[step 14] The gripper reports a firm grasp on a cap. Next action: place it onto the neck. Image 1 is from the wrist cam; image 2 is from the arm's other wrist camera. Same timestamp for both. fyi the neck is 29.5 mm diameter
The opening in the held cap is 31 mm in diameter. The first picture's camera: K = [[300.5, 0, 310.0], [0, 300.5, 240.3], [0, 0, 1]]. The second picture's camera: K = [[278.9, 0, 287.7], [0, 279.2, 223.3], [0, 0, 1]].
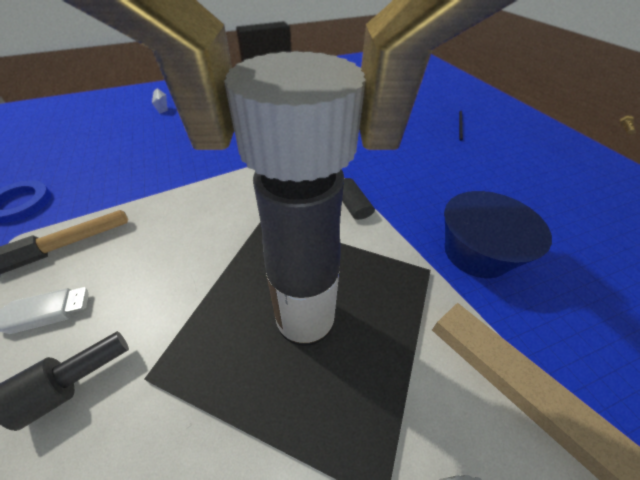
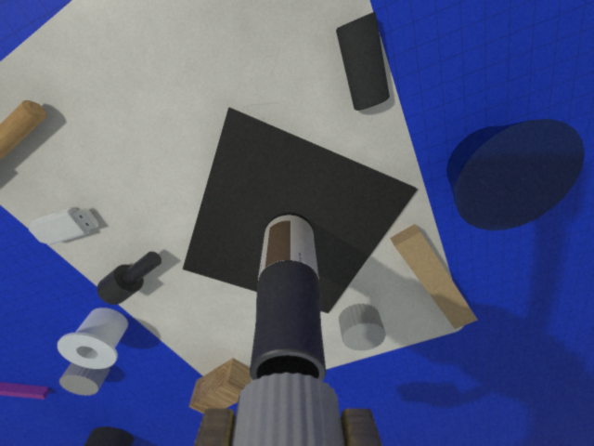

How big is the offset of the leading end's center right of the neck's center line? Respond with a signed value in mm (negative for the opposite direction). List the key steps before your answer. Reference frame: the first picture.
Leading end at [297, 145], neck at [298, 174]
Gap along the axis ≈ 10.2 mm
Pushed straight on, it lands at [299, 173]
Its miss has a component of 0.6 px right
Scale that way ≈ 3.1 px/mm
Offset = 0.6 / 3.1 = 0.2 mm
Answer: 0.2
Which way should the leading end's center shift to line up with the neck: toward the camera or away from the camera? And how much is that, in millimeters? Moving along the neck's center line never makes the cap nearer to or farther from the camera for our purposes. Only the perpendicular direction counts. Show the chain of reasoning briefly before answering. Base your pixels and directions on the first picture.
The first picture: leading end at [297, 145], neck at [298, 174]
The second picture: leading end at [287, 401], neck at [287, 374]
Let g be the gap along the axis, d the offset away from the first picture's camera, and s the offset to the right in the first picture
s ≈ 0.2 mm
In the first picture it looks 8.5 mm out along the axis: 0.81 g + 0.59 d = 8.5
In the second picture it looks 8.5 mm out along the axis: 0.86 g - 0.51 d - 0.03 s = 8.5
Solving: g = 10.2 mm, d = 0.5 mm
Answer: 0.5 mm toward
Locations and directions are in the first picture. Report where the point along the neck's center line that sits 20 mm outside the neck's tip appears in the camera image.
[295, 114]
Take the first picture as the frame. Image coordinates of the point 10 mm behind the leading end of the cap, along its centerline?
[296, 112]
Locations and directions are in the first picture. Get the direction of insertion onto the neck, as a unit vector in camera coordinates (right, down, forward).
[0.01, 0.66, 0.75]
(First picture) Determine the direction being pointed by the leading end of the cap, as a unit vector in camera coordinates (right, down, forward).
[0.00, 0.66, 0.75]
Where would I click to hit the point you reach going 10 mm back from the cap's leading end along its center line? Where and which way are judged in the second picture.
[287, 434]
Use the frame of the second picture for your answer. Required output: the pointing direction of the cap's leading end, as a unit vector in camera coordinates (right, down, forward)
[0.00, -0.51, 0.86]
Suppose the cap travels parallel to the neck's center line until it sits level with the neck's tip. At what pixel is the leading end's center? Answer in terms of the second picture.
[288, 373]
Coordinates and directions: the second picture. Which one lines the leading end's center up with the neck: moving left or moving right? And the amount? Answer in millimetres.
0.1 mm left
